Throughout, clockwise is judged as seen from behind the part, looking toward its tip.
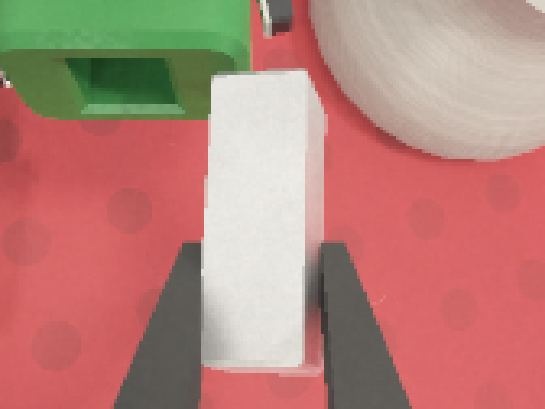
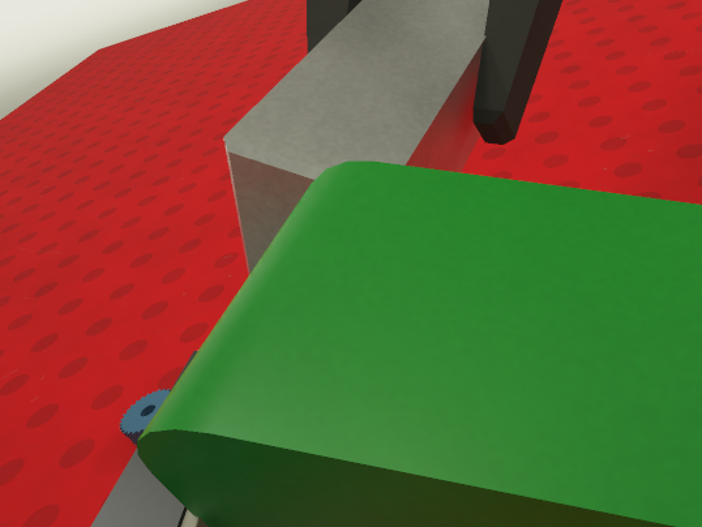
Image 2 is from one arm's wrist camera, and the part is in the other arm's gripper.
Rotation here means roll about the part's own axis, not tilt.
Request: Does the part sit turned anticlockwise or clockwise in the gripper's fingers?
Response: anticlockwise
